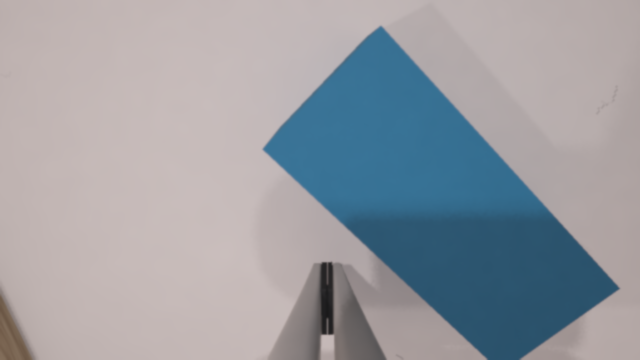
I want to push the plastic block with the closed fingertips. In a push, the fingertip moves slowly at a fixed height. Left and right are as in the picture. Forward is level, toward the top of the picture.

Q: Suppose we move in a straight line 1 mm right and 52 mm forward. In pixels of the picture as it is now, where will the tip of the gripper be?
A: (331, 143)

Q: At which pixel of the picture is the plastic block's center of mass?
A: (431, 199)

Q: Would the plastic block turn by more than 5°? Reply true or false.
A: true

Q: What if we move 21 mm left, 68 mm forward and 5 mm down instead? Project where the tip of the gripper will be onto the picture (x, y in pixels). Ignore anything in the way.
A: (266, 93)

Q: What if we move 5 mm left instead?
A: (312, 281)

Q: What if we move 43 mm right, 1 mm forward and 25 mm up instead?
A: (468, 326)

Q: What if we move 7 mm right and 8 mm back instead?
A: (345, 301)

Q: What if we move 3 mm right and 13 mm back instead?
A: (336, 312)

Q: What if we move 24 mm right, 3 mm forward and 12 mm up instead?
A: (399, 293)
